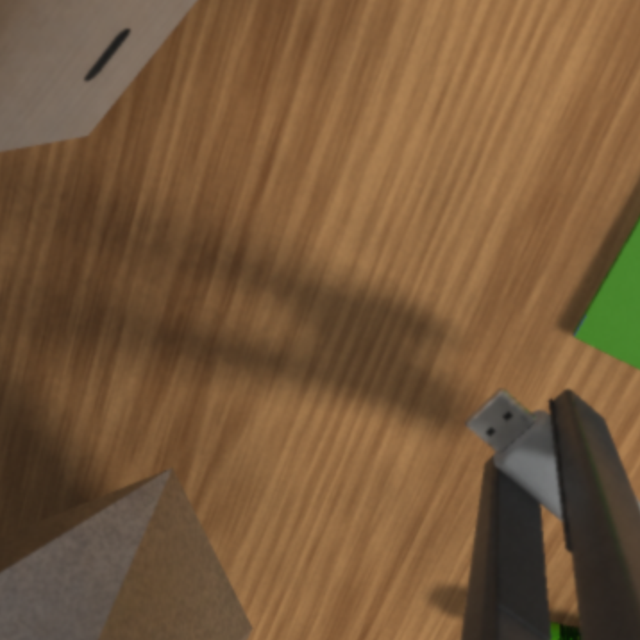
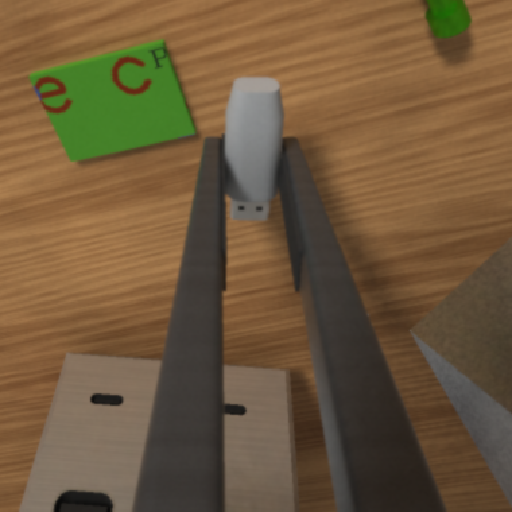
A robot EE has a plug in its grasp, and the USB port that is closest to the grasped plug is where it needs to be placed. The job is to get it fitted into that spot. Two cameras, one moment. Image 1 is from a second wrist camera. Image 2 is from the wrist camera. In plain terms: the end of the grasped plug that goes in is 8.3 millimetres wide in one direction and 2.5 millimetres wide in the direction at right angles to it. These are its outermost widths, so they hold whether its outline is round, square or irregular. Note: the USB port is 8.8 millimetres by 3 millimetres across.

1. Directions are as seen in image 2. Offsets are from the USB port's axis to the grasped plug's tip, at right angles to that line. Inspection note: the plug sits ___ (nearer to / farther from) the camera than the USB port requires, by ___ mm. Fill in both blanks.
Farther from, 0.8 mm
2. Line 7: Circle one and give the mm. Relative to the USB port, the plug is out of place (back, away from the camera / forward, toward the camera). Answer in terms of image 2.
Back, away from the camera, 0.8 mm
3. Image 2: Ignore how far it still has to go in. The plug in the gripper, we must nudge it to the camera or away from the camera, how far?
To the camera, 0.8 mm.
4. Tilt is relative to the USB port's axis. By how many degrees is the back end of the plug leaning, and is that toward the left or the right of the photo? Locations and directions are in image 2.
3°, toward the left.
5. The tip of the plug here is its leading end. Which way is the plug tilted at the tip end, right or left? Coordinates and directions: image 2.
Right
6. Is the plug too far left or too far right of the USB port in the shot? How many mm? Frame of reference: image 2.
Left, 0.9 mm
